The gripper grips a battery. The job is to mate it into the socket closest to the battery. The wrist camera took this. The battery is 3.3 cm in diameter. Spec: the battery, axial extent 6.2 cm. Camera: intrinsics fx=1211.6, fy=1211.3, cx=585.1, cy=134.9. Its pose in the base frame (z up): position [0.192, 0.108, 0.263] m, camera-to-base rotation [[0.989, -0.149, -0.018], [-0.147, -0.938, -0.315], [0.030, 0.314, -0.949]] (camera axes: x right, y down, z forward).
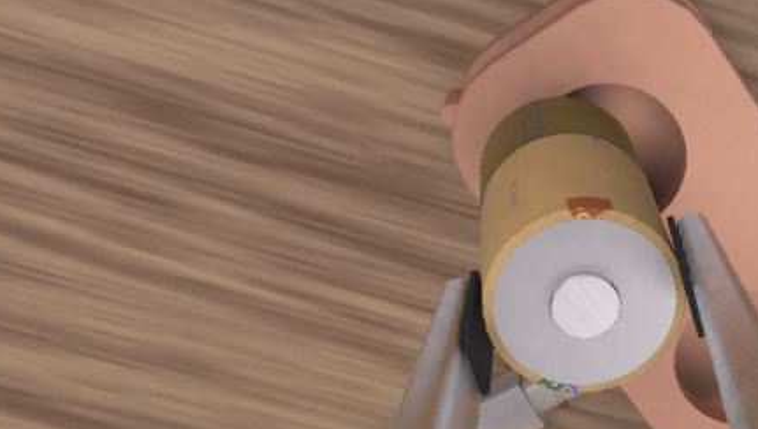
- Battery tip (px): (558, 171)
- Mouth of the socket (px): (606, 160)
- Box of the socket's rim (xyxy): [526, 83, 686, 234]
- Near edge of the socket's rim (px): (600, 83)
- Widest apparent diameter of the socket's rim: 160 px
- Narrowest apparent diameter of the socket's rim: 150 px
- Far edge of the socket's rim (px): (612, 234)
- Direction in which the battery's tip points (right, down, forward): [-0.09, -0.32, 0.94]
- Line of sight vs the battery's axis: 21 deg
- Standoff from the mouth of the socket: 1 mm
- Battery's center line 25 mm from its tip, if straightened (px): (560, 217)
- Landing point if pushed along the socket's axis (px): (558, 170)

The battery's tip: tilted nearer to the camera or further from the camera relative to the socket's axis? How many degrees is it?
1 deg nearer

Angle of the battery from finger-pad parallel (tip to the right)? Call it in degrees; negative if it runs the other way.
-3

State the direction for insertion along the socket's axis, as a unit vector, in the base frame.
[0.00, 0.00, -1.00]

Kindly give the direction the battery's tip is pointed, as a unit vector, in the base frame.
[-0.06, 0.02, -1.00]

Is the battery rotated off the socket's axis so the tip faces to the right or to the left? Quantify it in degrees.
3 deg left

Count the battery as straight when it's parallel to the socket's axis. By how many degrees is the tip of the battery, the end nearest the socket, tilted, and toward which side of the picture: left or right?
3° to the left

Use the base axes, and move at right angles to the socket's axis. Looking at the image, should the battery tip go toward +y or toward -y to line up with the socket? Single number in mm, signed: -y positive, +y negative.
-1
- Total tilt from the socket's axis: 3 deg
